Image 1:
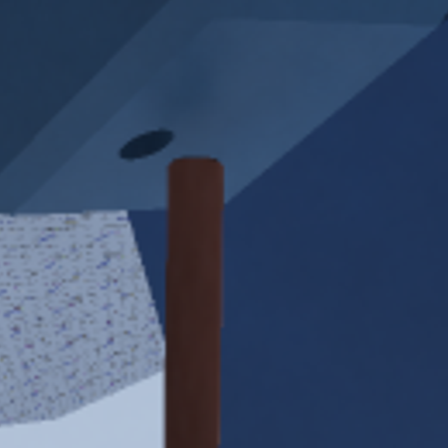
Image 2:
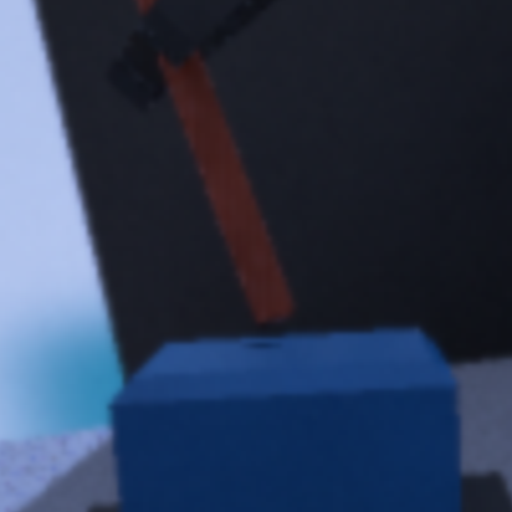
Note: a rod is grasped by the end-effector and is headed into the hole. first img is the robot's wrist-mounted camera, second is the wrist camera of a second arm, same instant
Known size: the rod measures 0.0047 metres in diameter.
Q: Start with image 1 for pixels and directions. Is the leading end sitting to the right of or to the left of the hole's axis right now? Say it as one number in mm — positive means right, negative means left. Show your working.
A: Leading end at (195, 163), hole at (146, 144)
Gap along the axis ≈ 3.1 mm
Pushed straight in, it lands at (183, 130)
Its miss has a component of 40.0 px right
Scale that way ≈ 11.86 px/mm
Offset = 40.0 / 11.86 = 3.4 mm
Answer: 3.4
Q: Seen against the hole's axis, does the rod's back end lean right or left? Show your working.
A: Leading end at (195, 163)
20 mm back along its center line: (192, 397)
If it were straight, that would be at (276, 378)
The difference has a component of 86.3 px left
At about 12.16 px/mm, that's 86.3 / 12.16 = 7.1 mm
Its back end leans asin(7.1 / 20) = 21° that way, so its leading end points right
Answer: left
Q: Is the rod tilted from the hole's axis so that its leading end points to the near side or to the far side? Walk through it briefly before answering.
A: If it were straight, the rod would be seen about 69° from end-on
It's seen about 74° from end-on
Its back end leans 74 - 69 = 5° to the far side, so its leading end points to the near side
Answer: near side
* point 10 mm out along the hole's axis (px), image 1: (185, 250)
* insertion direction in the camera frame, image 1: [-0.32, -0.92, 0.22]
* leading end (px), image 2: (277, 320)
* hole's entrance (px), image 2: (261, 345)
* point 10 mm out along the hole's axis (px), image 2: (255, 259)
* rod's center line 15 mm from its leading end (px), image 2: (231, 197)
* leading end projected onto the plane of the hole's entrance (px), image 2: (279, 347)
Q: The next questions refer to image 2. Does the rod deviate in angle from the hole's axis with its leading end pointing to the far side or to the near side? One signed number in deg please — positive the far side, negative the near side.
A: -14
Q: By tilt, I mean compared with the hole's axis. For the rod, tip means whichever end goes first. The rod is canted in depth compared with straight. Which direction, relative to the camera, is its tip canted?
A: Toward the camera
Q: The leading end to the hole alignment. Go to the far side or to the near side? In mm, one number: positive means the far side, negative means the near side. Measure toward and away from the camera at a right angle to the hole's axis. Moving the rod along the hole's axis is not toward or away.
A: 2.7
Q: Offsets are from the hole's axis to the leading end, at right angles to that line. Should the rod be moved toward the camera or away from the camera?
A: away from the camera
